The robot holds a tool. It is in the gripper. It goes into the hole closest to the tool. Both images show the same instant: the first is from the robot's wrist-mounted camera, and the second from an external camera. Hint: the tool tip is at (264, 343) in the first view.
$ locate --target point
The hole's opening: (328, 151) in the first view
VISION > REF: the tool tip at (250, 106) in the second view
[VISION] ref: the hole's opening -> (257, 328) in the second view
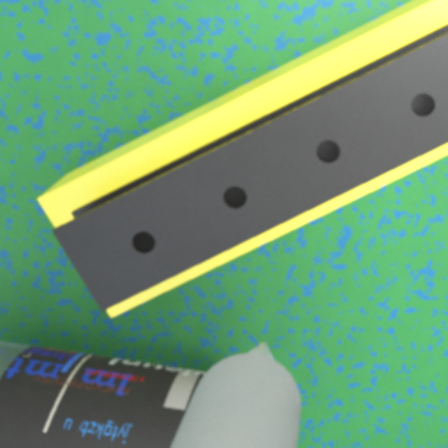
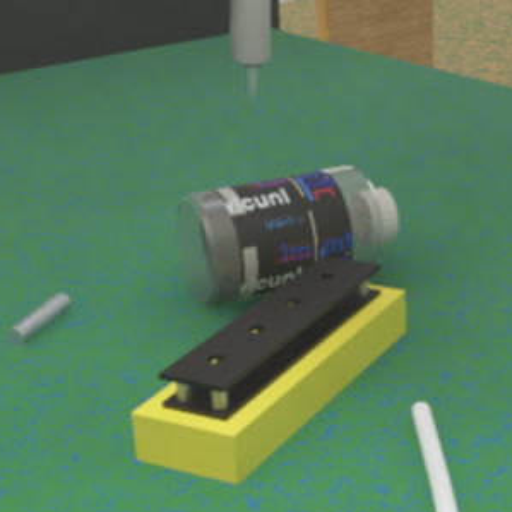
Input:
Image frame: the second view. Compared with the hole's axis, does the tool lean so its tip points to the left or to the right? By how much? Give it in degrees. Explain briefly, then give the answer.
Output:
Tip at (250, 106)
30 mm back along its center line: (250, 13)
If it were straight, that would be at (244, 8)
The difference has a component of 5.5 px to the right
At about 3.33 px/mm, that's 5.5 / 3.33 = 1.7 mm
Its tail end leans asin(1.7 / 30) = 3° that way, so its tip points to the left
=> 3 deg left
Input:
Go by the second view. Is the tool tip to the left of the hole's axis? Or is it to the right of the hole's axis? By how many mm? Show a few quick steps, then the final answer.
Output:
Tip at (250, 106), hole at (257, 328)
Gap along the axis ≈ 75.4 mm
Pushed straight in, it lands at (264, 327)
Its miss has a component of 7.6 px to the right
Scale that way ≈ 2.94 px/mm
Offset = 7.6 / 2.94 = 2.6 mm
=> 2.6 mm right
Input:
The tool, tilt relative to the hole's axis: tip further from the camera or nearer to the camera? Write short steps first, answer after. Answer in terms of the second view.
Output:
If it were straight, the tool would be seen about 76° from end-on
It's seen about 64° from end-on
Its tail end leans 76 - 64 = 12° nearer to the camera, so its tip points further from the camera
=> Further
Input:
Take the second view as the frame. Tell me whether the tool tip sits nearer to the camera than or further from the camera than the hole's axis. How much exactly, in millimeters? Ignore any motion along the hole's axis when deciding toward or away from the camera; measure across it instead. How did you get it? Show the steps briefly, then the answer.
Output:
The second view: tip at (250, 106), hole at (257, 328)
The first view: tip at (264, 343), hole at (328, 151)
Let g be the gap along the axis, d the offset away from the second view's camera, and s the offset to the right in the second view
s ≈ 2.6 mm
In the second view it looks 69.4 mm out along the axis: 0.92 g + 0.4 d = 69.4
In the first view it looks 26.5 mm out along the axis: 0.35 g + 0.89 d - 0.3 s = 26.5
Solving: g = 74.9 mm, d = 1.2 mm
=> 1.2 mm further
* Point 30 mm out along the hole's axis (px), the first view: (316, 203)
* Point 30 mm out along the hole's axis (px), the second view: (251, 245)
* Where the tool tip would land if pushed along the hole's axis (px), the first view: (317, 149)
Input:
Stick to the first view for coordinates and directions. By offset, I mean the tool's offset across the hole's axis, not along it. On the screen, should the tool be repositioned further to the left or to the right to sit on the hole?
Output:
It should be repositioned further to the right.
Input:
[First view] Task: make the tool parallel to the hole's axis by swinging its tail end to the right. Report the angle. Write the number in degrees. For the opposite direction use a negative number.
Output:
0
